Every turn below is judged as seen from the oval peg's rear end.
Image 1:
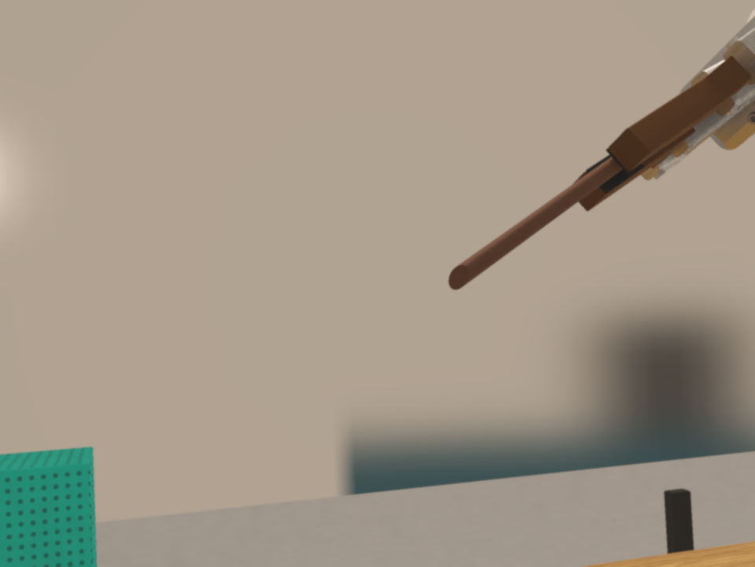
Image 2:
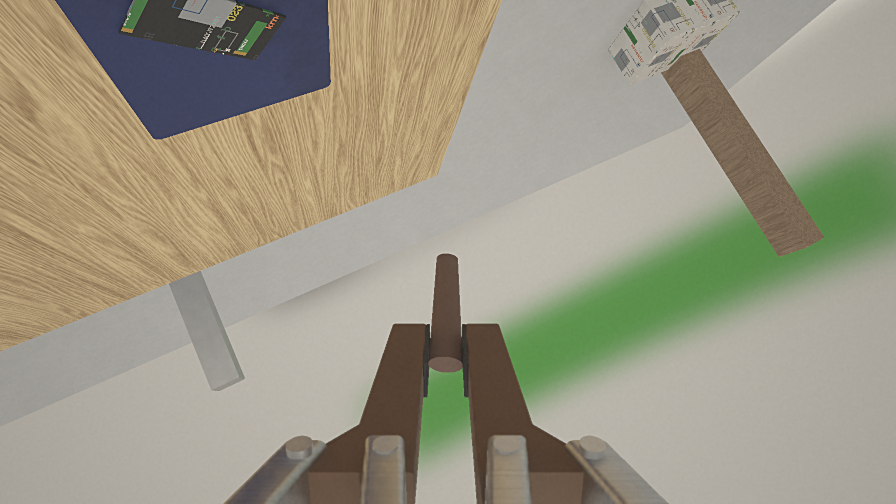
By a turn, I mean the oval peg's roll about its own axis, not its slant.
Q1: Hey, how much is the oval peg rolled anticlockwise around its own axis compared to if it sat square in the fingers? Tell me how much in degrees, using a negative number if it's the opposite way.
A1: -5

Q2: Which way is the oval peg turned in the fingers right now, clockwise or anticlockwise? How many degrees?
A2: 5° clockwise

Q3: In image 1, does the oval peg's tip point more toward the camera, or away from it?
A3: toward
